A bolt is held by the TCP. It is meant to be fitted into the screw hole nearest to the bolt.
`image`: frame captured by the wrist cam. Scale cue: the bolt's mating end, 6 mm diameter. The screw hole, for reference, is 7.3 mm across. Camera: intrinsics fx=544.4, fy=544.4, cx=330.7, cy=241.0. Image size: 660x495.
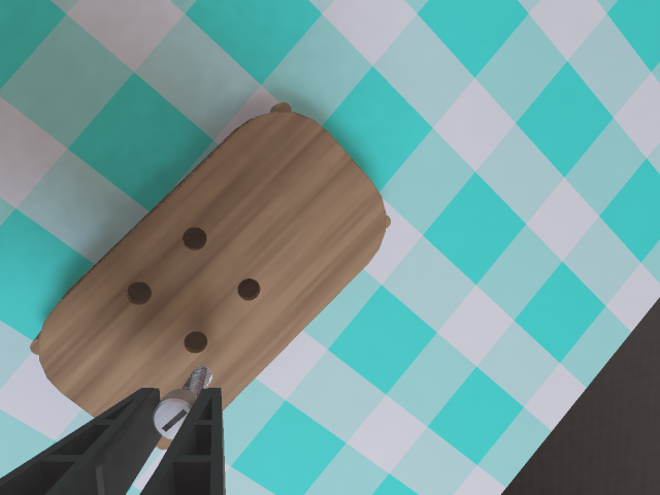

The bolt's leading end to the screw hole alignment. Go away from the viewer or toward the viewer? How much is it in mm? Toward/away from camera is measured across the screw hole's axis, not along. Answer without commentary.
5.9 mm toward
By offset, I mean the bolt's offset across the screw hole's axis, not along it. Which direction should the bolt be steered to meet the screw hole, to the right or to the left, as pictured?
It should be steered to the left.
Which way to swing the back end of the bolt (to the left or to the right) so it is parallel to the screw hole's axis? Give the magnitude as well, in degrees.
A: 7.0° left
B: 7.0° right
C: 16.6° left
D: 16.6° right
D
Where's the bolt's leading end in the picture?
(202, 374)
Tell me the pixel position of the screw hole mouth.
(195, 342)
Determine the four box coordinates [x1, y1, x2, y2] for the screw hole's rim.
[184, 331, 207, 353]
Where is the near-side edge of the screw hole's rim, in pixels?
(195, 331)
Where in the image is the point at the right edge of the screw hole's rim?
(207, 341)
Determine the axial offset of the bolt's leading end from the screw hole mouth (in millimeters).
12.1
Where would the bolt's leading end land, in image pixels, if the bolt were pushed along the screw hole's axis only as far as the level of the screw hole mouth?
(201, 359)
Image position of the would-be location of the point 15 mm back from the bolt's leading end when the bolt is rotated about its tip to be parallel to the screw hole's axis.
(204, 396)
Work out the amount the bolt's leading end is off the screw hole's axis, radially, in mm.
6.1
